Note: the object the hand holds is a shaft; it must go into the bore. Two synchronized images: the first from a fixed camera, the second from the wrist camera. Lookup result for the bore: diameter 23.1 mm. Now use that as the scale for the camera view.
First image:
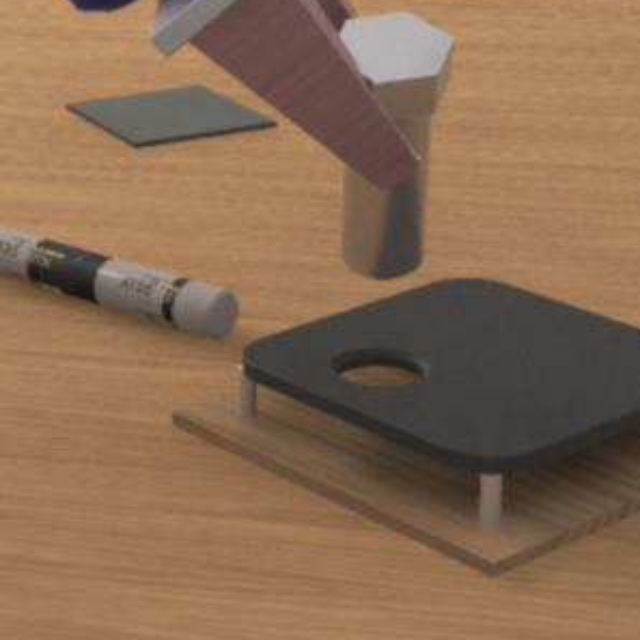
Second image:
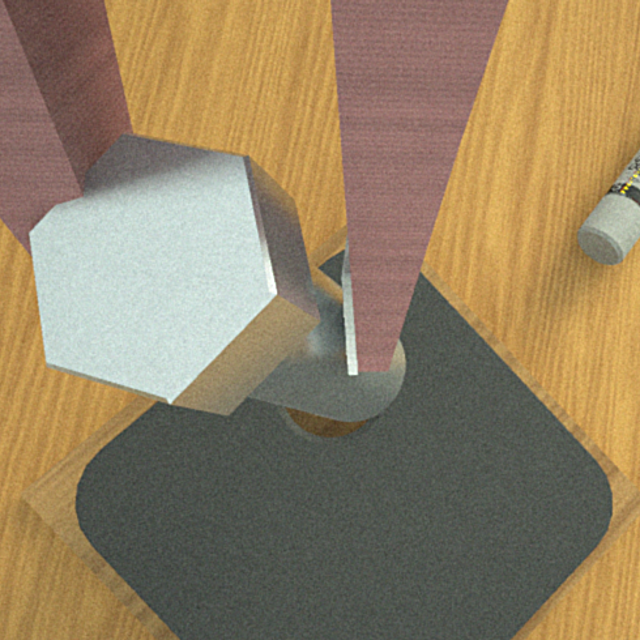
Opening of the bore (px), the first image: [379, 366]
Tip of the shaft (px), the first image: [382, 257]
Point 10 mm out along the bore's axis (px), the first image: [380, 331]
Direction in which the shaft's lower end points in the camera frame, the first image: [0.05, 0.74, 0.67]
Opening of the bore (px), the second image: [331, 388]
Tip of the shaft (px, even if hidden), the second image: [355, 368]
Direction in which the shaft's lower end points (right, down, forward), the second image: [0.21, 0.14, 0.97]
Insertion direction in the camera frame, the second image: [-0.16, 0.14, 0.98]
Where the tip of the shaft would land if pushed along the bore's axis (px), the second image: [351, 389]
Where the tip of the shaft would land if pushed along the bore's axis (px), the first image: [379, 359]

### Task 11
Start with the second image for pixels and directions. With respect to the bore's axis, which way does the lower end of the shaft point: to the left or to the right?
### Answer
Right

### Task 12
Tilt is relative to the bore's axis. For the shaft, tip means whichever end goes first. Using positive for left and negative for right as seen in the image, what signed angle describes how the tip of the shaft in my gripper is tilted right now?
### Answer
-21.2°

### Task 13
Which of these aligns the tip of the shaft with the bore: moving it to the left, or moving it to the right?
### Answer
Left
